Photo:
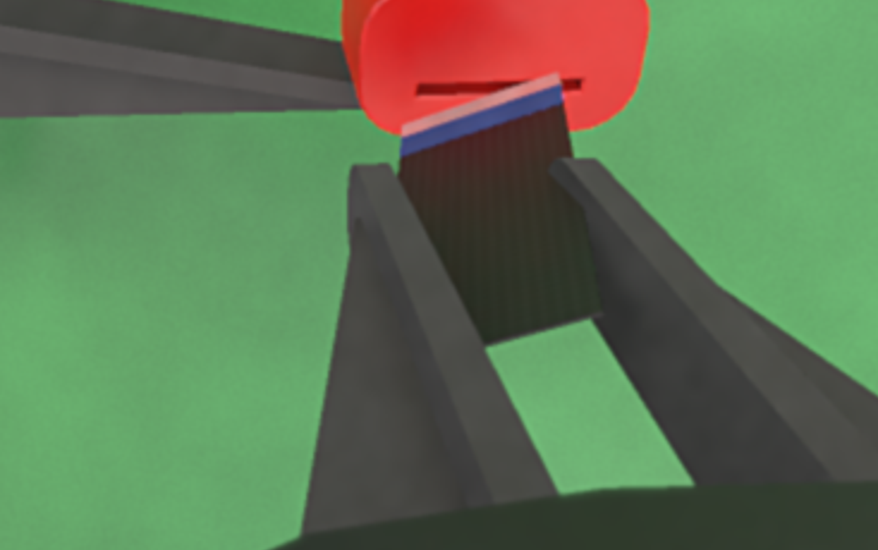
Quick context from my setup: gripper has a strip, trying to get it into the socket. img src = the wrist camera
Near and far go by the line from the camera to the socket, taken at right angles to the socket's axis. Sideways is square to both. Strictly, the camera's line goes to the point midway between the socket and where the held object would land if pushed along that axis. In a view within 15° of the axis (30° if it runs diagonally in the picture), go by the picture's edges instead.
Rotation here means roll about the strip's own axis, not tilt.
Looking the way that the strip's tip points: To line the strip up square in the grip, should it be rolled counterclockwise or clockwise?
Clockwise

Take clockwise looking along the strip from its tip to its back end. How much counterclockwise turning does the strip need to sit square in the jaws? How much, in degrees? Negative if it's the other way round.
24

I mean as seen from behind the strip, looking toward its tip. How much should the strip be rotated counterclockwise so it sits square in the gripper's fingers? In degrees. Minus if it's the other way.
-24

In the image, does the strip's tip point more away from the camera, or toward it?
Away
